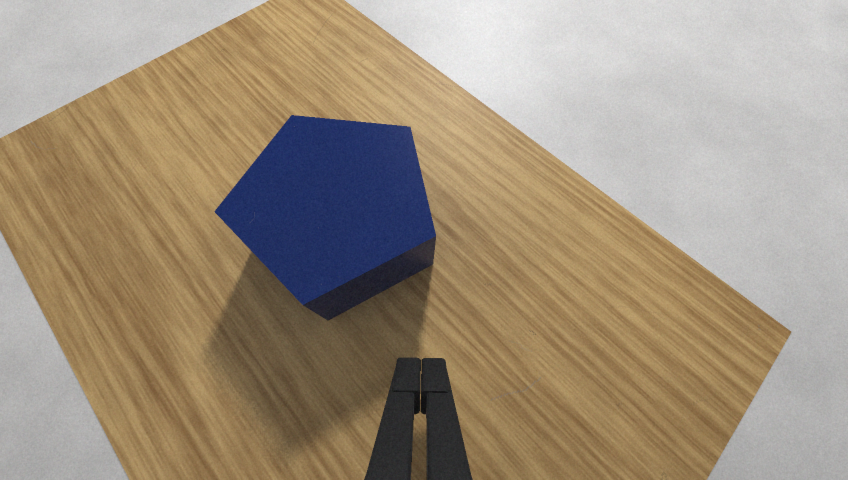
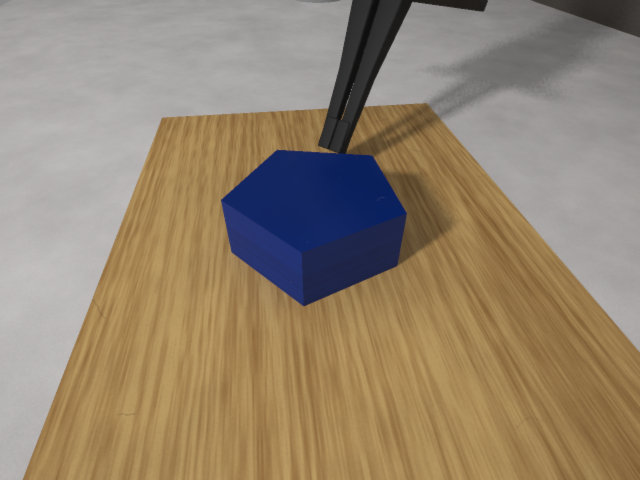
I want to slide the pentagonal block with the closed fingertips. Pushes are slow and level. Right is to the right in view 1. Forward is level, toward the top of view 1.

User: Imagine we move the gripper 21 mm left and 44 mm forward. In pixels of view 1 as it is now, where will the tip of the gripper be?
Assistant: [369, 254]

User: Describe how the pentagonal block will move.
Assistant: It slides along with almost no turn.

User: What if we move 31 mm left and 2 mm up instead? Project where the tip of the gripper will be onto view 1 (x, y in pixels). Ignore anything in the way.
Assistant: [331, 368]

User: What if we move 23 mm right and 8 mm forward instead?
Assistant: [482, 345]

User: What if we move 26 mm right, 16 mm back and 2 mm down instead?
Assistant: [496, 419]

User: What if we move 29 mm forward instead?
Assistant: [421, 288]
